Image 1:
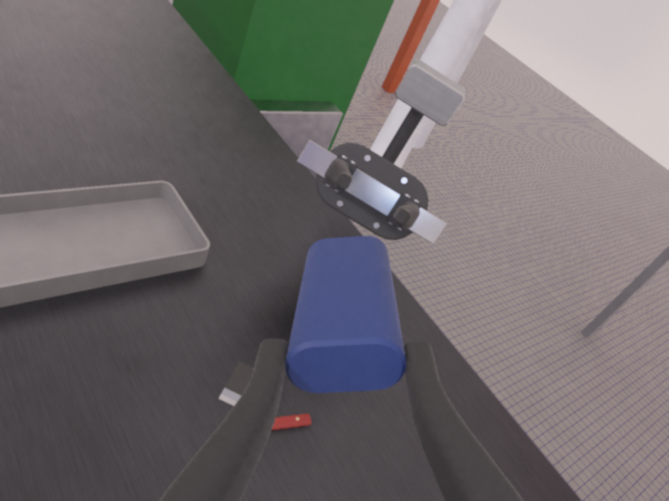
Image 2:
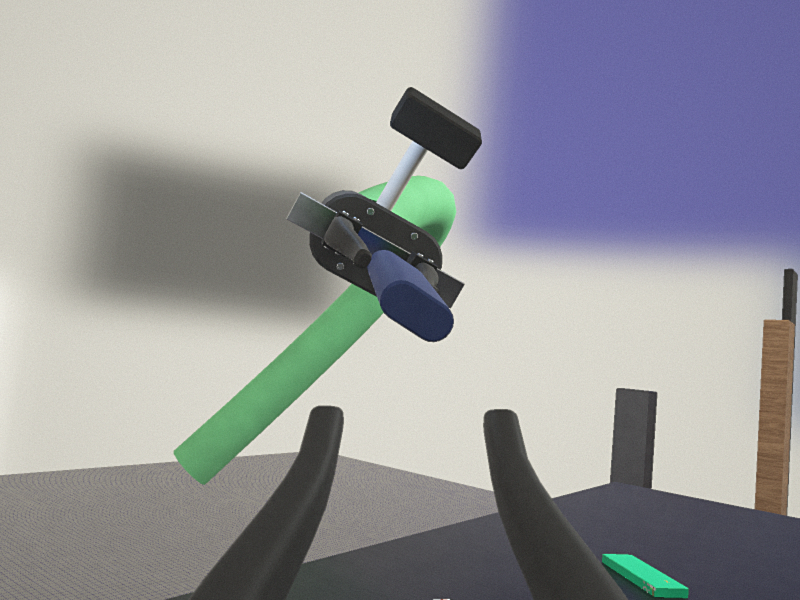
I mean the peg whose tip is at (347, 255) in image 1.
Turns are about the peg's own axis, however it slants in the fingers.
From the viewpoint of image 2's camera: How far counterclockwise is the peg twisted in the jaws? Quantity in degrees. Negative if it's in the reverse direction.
-5
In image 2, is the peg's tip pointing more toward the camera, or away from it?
Toward
